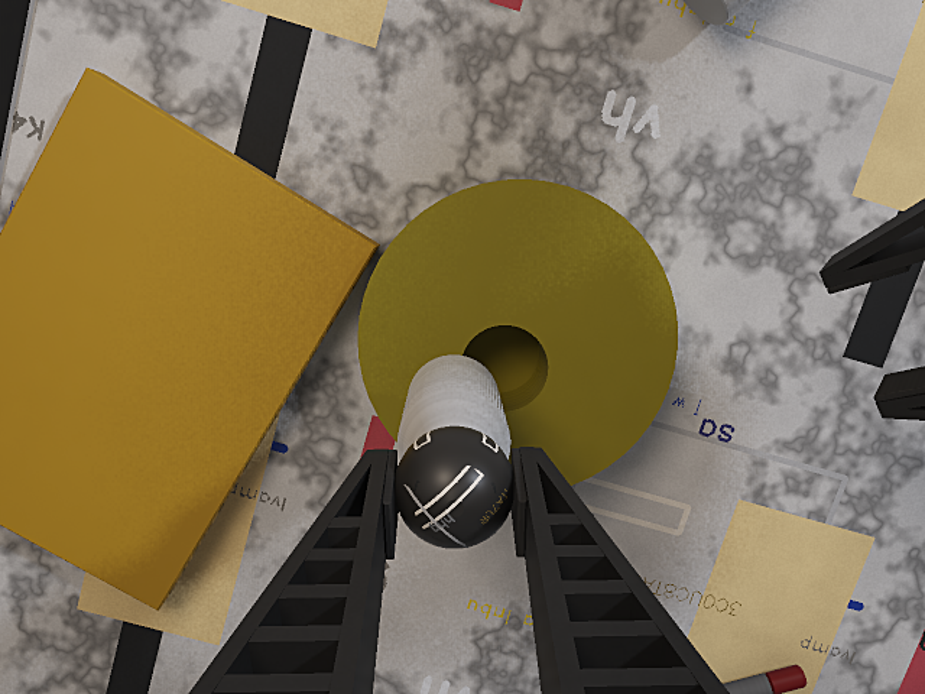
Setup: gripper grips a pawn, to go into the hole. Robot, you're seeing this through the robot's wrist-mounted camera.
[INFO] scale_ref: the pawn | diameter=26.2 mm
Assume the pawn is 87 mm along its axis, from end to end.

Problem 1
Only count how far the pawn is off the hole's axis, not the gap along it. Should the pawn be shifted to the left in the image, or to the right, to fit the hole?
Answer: It should be shifted to the right.
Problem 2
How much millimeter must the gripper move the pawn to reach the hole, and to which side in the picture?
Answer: 16.2 mm to the right
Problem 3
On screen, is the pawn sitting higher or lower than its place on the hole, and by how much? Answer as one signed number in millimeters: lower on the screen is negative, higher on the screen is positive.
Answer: -3.6 mm
